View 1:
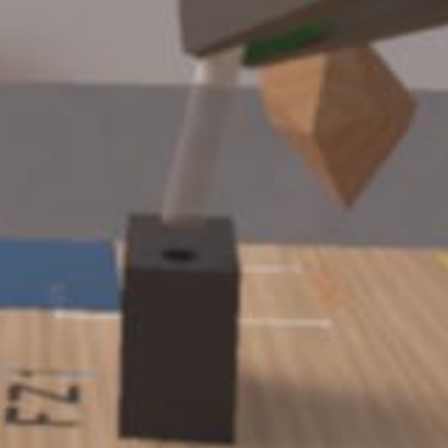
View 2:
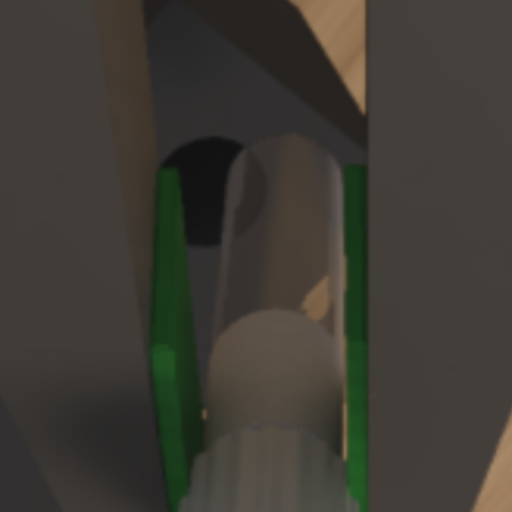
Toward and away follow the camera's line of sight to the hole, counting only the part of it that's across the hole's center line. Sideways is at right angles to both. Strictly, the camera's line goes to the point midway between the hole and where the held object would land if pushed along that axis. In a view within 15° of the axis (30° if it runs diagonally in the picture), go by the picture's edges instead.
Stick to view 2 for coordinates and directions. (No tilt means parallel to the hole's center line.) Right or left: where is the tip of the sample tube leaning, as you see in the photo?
right
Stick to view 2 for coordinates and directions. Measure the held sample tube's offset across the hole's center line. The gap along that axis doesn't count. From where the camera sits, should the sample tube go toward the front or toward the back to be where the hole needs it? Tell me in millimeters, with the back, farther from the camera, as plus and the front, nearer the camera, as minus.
+2.2 mm
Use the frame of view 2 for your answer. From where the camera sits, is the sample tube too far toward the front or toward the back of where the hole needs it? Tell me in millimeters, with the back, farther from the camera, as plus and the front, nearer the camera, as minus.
-2.2 mm
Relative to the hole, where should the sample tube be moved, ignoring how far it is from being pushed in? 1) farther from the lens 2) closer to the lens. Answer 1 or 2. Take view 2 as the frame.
1
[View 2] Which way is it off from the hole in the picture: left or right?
Right
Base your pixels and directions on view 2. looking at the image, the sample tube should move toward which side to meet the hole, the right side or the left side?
the left side
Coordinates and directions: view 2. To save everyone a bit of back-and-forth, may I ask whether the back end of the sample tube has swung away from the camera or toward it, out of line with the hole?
Toward
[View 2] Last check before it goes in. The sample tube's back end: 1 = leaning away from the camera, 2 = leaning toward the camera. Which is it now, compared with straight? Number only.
2
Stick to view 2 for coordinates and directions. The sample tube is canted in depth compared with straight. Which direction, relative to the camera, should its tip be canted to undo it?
Toward the camera
